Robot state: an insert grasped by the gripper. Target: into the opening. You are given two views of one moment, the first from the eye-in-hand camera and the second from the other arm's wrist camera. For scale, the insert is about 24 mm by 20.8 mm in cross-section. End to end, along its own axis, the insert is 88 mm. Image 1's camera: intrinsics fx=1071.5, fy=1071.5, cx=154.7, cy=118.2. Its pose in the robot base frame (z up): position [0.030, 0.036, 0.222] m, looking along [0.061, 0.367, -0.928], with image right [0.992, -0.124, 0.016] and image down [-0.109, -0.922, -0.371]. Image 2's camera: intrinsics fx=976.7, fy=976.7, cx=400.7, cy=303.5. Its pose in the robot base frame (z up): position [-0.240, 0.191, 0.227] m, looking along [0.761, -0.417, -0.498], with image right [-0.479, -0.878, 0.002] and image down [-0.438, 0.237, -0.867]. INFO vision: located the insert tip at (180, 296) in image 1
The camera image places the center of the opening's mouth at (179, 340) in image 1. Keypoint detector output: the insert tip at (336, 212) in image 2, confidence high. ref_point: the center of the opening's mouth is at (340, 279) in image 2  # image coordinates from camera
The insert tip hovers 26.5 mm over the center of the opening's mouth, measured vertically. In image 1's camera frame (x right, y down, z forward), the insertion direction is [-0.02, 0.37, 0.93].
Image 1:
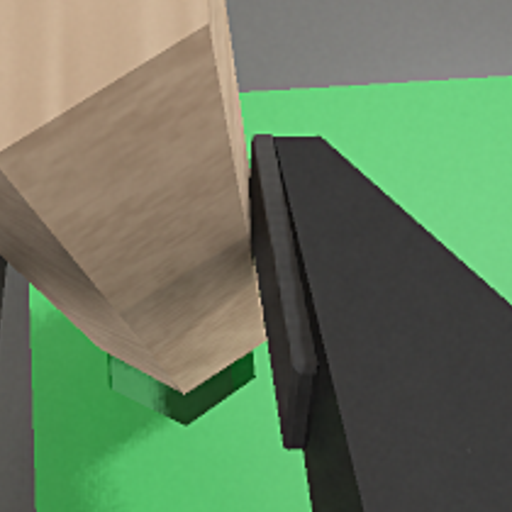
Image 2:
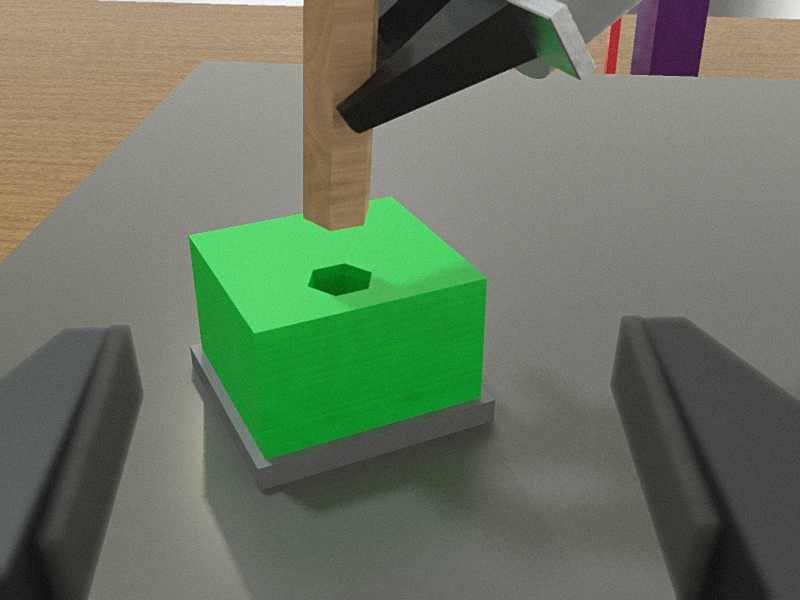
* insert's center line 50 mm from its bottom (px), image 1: (117, 171)
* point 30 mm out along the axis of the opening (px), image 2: (337, 201)
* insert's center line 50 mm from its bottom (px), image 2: (339, 76)
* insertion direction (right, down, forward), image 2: [0.00, 0.87, 0.50]
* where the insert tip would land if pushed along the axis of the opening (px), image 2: (338, 280)
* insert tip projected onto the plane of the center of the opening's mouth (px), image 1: (174, 335)

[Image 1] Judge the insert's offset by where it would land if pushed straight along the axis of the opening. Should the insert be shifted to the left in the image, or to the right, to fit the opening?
It should be shifted to the right.

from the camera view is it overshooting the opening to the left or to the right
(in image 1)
to the left

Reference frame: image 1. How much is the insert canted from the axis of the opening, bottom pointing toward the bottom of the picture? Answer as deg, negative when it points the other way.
0

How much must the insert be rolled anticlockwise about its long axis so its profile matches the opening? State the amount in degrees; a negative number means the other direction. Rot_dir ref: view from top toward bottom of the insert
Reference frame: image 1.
3

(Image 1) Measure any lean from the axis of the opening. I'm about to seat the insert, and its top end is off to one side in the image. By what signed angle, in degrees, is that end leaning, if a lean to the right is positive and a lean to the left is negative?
-8°

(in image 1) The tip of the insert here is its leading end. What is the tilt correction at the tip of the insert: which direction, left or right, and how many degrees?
Left, 8°
